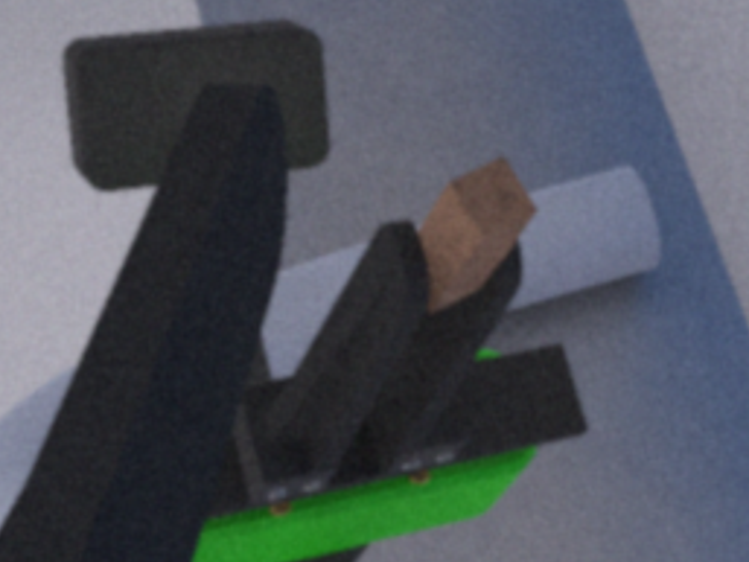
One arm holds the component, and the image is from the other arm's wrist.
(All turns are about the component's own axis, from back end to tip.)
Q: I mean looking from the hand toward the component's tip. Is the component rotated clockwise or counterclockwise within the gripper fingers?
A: Clockwise
